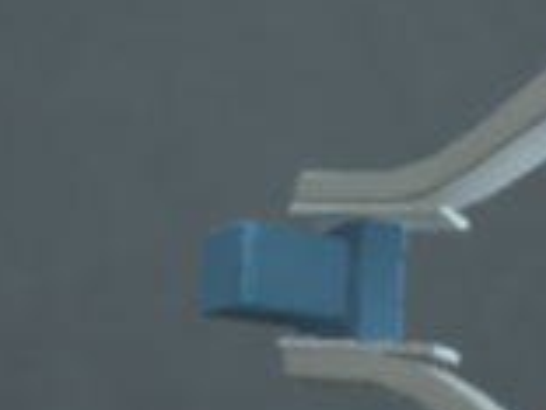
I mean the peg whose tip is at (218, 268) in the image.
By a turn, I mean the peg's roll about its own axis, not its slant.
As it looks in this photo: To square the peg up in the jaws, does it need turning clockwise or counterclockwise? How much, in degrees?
3 degrees clockwise
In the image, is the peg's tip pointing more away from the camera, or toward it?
toward
